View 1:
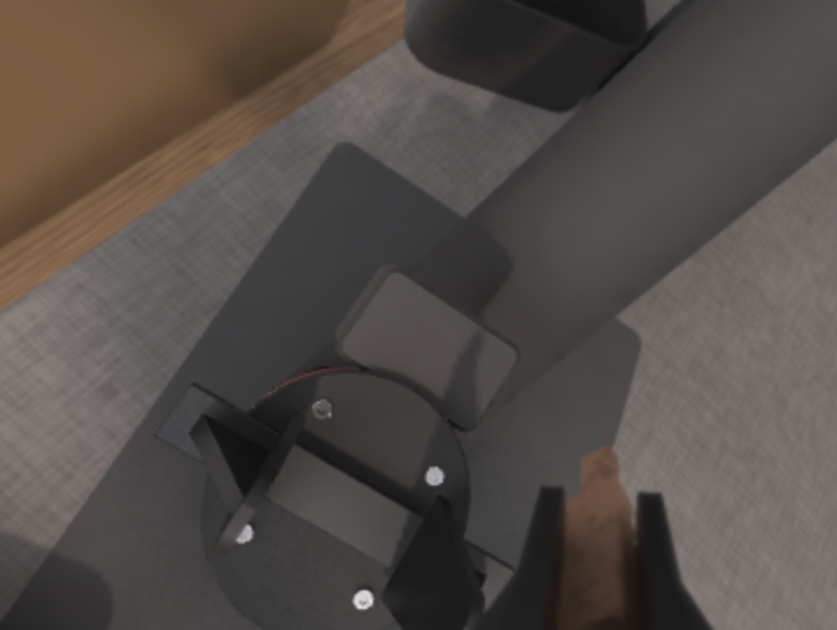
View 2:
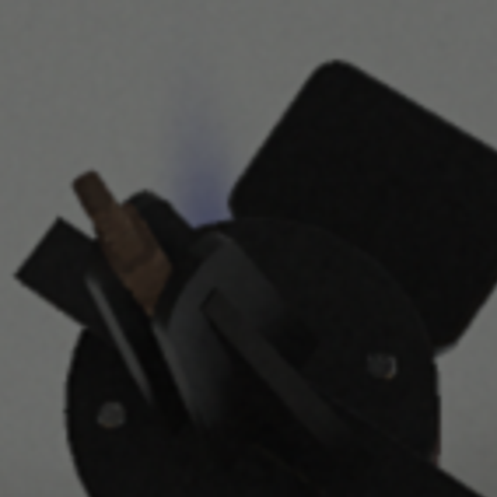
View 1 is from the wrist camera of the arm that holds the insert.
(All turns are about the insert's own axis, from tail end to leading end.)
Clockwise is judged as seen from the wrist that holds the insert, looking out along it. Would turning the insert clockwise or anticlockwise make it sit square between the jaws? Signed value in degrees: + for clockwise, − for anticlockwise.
27
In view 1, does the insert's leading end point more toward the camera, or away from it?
away
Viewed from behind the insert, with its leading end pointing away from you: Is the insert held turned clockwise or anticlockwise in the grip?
anticlockwise
